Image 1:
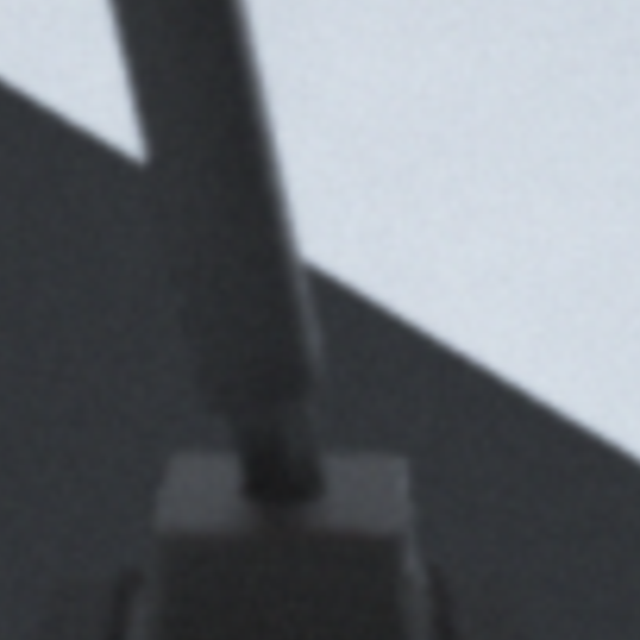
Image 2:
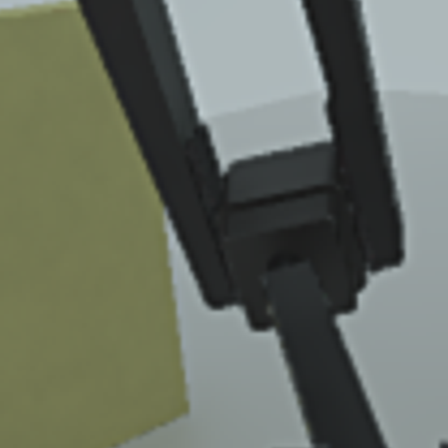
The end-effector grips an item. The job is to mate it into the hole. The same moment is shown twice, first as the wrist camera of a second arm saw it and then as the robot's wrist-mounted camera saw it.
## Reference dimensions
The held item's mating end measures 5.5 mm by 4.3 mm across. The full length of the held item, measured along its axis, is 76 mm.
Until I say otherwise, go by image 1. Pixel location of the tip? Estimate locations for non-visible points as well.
(287, 490)
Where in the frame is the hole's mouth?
(282, 490)
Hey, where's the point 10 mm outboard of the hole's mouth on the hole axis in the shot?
(282, 346)
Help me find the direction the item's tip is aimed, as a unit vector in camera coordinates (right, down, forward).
[0.21, 0.96, 0.20]
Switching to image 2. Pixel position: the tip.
(284, 267)
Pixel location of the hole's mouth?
(290, 276)
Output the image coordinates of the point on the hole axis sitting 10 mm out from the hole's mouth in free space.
(288, 312)
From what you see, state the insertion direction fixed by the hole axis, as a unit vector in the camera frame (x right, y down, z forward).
[-0.03, -0.47, 0.88]
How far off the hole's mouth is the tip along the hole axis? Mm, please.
0.7 mm
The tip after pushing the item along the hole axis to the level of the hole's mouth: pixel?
(284, 265)
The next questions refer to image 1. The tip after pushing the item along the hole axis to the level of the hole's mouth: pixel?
(287, 500)
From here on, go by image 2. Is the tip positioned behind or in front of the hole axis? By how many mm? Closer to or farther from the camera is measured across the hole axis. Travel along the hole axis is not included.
In front, 1.9 mm
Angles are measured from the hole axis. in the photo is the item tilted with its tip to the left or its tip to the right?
left
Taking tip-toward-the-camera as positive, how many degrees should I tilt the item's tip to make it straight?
4 degrees
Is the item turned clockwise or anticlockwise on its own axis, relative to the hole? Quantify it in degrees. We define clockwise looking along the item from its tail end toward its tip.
Hard to tell from this view: somewhere between 9° clockwise and 23° anticlockwise. I'd look again from closer, or from another side.
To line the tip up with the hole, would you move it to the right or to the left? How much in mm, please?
Right, 1.1 mm
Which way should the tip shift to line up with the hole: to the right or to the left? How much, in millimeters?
Right, 1.1 mm
